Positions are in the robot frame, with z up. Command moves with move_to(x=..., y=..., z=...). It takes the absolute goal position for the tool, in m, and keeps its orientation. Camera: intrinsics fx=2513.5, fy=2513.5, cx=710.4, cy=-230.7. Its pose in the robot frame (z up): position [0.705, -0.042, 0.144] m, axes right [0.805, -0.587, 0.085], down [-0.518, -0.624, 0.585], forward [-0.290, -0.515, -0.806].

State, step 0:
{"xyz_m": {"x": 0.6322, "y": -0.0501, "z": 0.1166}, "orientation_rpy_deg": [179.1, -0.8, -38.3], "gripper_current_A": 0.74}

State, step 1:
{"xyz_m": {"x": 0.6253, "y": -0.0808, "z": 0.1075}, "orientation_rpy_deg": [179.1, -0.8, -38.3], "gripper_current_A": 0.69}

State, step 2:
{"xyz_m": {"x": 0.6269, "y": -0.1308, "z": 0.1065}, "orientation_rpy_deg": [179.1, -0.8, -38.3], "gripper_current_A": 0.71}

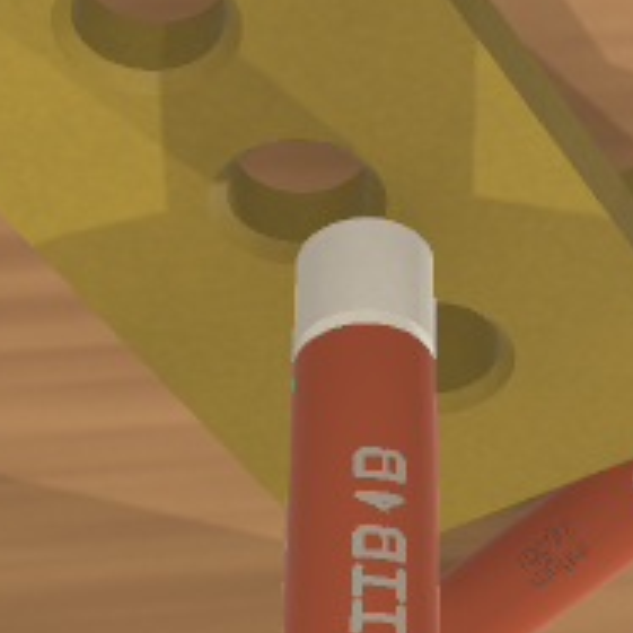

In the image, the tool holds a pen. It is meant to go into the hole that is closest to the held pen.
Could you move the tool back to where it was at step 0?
move_to(x=0.6322, y=-0.0501, z=0.1166)

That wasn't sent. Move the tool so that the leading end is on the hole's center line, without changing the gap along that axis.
move_to(x=0.6252, y=-0.1263, z=0.1065)
